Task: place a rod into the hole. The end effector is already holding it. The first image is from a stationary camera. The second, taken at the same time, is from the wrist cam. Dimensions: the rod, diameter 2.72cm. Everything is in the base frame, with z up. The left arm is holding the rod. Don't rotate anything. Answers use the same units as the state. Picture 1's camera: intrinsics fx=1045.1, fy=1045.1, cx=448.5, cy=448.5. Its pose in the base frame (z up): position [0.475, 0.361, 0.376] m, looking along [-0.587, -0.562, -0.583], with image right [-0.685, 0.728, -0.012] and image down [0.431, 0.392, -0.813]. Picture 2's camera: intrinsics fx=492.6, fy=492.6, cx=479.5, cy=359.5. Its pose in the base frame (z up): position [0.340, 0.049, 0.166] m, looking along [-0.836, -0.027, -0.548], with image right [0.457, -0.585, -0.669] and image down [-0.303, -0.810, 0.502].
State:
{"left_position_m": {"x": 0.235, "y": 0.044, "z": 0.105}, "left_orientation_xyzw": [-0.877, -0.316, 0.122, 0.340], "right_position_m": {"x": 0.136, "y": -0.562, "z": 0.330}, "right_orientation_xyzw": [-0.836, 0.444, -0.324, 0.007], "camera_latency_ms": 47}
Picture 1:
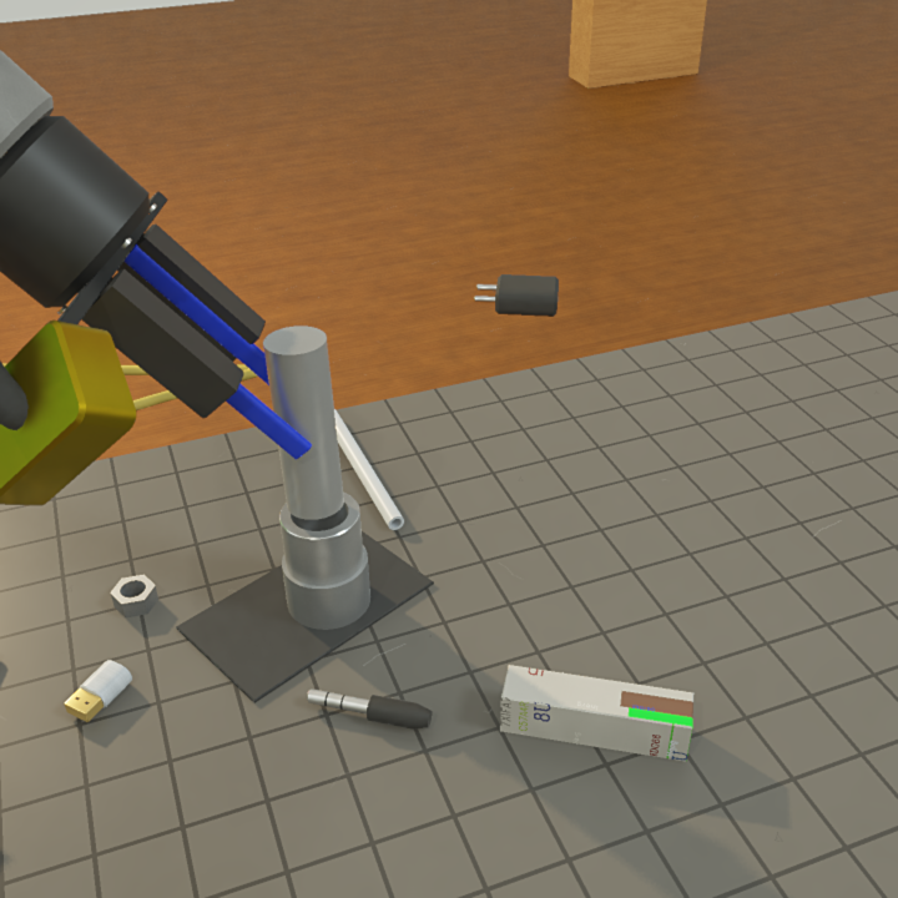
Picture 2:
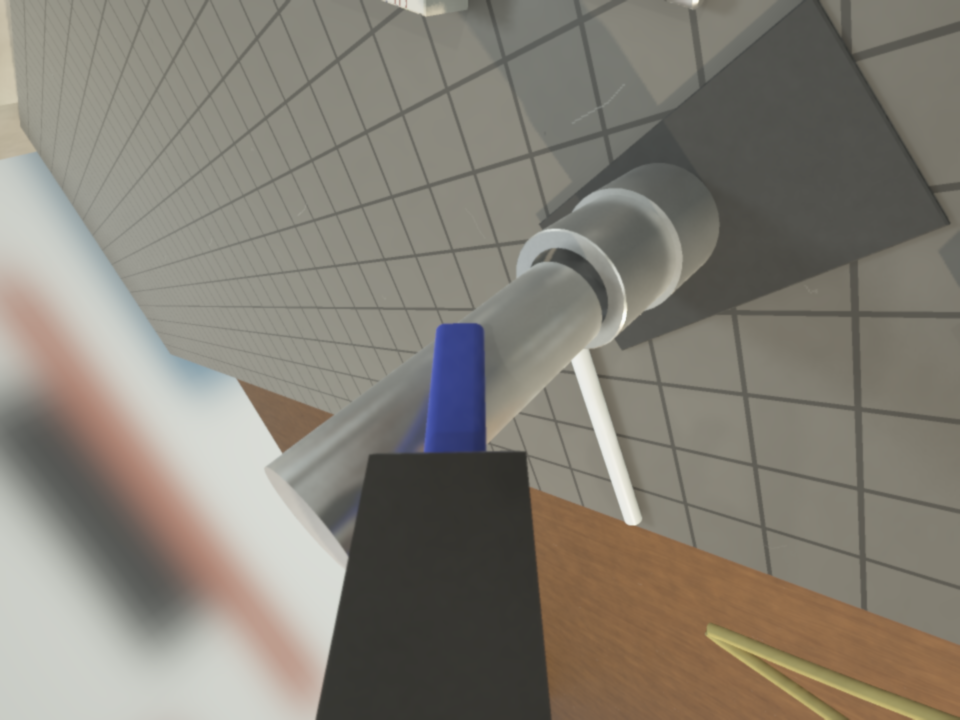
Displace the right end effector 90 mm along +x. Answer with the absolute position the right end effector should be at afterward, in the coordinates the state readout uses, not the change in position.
{"x": 0.226, "y": -0.562, "z": 0.330}
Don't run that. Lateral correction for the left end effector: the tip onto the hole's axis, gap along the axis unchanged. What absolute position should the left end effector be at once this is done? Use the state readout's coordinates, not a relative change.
{"x": 0.235, "y": 0.046, "z": 0.105}
